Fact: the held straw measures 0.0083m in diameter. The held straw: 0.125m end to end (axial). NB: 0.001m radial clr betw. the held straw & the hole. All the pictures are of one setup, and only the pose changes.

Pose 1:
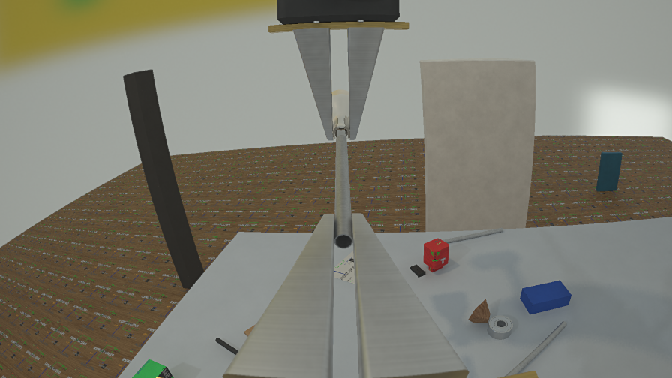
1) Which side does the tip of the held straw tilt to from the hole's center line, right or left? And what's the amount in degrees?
0 deg
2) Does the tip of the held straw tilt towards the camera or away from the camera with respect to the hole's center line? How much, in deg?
0 deg
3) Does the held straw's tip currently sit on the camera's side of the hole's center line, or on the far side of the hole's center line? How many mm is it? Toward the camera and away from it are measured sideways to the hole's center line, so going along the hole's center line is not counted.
0 mm
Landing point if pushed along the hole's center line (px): [341, 133]
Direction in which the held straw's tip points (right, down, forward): [0.01, -0.48, 0.88]
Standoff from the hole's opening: 14 mm

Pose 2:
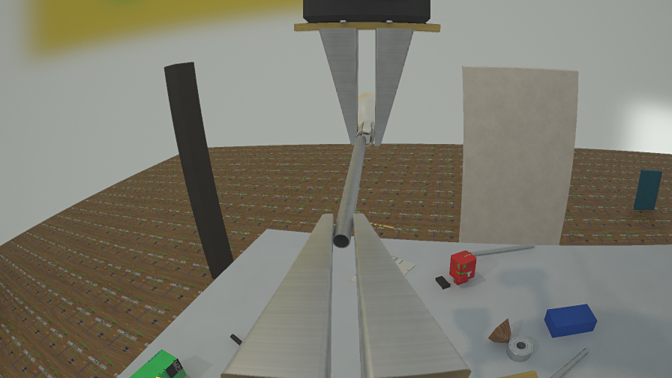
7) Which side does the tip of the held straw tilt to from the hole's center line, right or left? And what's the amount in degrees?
0 deg
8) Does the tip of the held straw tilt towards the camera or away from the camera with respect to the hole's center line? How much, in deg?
0 deg
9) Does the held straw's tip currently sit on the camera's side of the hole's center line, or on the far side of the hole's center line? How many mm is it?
Far side, 1 mm
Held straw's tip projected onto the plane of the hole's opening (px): [361, 139]
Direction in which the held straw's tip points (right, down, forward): [0.13, -0.47, 0.87]
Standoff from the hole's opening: 3 mm

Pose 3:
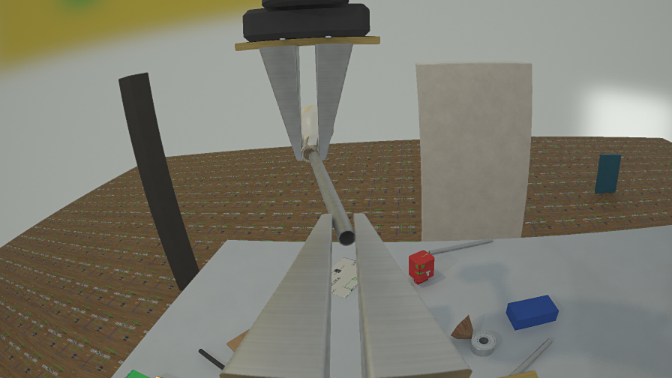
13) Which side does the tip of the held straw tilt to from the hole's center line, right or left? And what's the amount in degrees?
Left, 9 deg
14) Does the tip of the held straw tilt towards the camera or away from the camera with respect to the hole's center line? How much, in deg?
Away, 9 deg
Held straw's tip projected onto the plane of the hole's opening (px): [314, 155]
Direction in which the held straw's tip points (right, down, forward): [-0.18, -0.36, 0.91]
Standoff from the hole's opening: 3 mm

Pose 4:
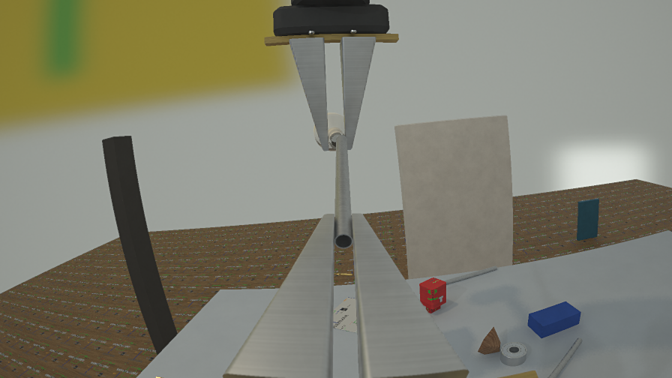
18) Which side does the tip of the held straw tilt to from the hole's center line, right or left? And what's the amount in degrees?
Right, 4 deg
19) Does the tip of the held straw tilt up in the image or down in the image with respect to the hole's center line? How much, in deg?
Up, 13 deg
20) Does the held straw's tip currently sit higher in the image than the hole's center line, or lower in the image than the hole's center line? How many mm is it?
Higher, 2 mm
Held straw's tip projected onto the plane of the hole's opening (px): [340, 138]
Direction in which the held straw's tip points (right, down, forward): [0.01, -0.48, 0.88]
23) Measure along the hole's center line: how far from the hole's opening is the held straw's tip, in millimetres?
Unclear when looking along the axis: roughly 0 to 18 mm. A look from the side would help.

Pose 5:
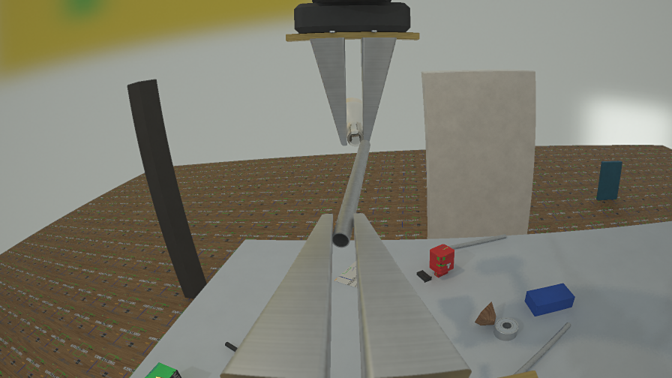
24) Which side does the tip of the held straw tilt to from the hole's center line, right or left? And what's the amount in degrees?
Right, 9 deg
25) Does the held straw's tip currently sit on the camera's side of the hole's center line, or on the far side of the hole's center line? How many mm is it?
Camera's side, 3 mm
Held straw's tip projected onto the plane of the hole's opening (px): [362, 134]
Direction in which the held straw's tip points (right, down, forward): [0.16, -0.44, 0.88]
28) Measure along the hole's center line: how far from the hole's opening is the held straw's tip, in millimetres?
Unclear from this far: roughly 7 to 37 mm. A closer look would settle it.

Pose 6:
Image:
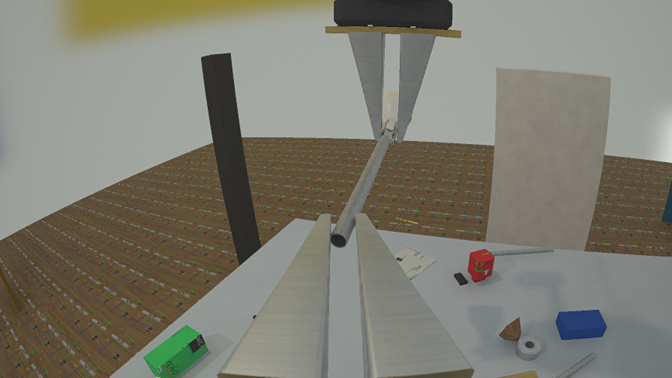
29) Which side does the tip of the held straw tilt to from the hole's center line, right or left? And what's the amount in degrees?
Right, 3 deg
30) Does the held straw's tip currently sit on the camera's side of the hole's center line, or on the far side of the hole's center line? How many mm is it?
Camera's side, 5 mm
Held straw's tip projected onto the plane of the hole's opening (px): [388, 129]
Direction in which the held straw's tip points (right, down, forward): [0.29, -0.47, 0.84]
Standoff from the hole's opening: 25 mm

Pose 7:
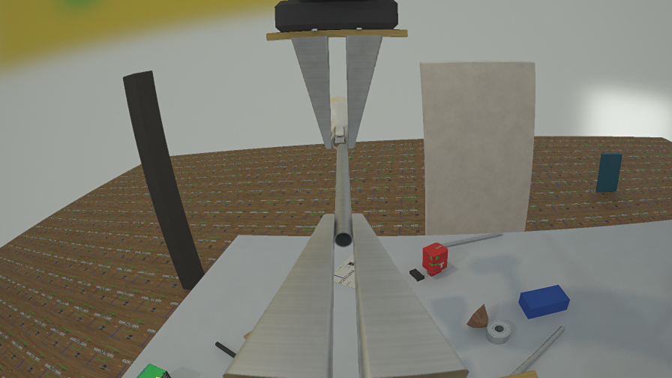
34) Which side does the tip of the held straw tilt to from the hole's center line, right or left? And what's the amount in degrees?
0 deg
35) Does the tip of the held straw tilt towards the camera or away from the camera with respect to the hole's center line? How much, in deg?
Away, 4 deg
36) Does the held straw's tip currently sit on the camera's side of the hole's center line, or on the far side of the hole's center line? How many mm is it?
Far side, 1 mm
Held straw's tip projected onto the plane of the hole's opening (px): [342, 143]
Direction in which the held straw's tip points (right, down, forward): [0.01, -0.42, 0.91]
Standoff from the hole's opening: 12 mm

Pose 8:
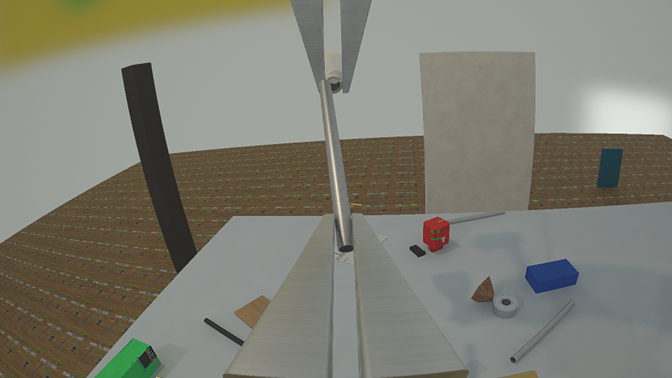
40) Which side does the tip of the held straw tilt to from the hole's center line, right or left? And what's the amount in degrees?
Left, 6 deg
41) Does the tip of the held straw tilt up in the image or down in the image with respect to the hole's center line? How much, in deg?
Up, 24 deg
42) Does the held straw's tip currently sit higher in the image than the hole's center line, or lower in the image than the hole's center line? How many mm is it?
Higher, 6 mm
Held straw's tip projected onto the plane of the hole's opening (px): [326, 77]
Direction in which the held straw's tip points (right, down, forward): [-0.10, -0.79, 0.60]
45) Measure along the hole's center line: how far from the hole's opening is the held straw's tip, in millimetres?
Unclear when looking along the axis: roughly 8 to 36 mm. A look from the side would help.
